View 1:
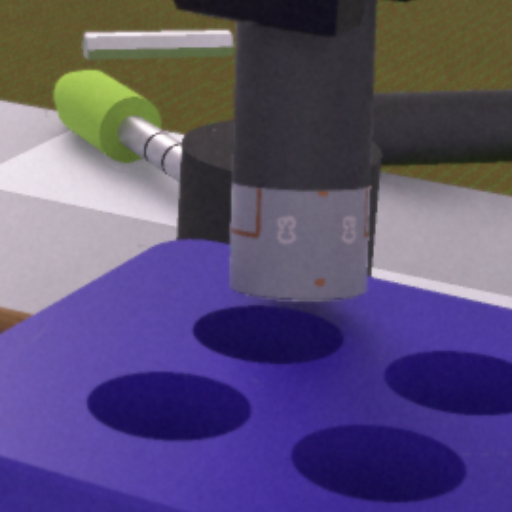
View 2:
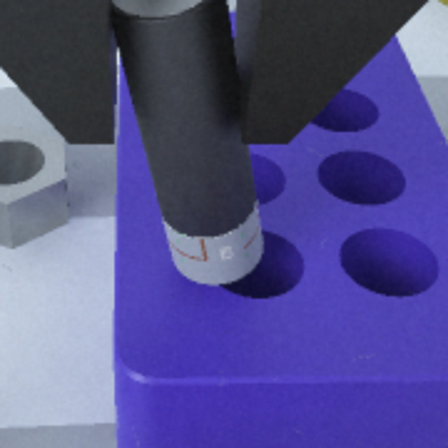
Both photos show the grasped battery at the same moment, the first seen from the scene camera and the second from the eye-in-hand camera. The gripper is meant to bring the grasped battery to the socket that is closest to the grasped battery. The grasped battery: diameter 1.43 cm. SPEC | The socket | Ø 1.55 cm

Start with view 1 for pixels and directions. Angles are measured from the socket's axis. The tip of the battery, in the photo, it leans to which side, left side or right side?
right
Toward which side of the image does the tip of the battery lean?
Right
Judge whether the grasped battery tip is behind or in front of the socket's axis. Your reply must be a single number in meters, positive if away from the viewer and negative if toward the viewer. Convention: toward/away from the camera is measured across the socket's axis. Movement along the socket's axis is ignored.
0.0054
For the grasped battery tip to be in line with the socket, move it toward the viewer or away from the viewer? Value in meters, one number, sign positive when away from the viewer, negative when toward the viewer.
-0.0054
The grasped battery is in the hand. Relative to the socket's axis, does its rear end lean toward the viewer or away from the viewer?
away
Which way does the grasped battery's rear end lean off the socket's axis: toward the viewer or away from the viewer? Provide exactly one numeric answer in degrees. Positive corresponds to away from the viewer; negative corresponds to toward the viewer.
13
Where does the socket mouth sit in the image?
[268, 333]
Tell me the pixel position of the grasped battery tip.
[297, 291]
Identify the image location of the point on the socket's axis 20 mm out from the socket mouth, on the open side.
[280, 147]
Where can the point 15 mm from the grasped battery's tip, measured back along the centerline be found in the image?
[302, 148]
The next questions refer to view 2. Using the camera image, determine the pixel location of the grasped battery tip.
[217, 248]
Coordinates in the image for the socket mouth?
[255, 262]
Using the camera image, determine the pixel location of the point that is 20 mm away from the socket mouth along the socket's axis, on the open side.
[265, 162]
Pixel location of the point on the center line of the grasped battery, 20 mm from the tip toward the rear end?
[199, 160]
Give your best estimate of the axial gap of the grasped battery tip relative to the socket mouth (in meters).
0.0027
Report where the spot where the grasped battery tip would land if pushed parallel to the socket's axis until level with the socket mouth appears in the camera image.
[216, 261]
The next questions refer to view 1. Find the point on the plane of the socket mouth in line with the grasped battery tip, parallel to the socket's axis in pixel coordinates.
[295, 316]
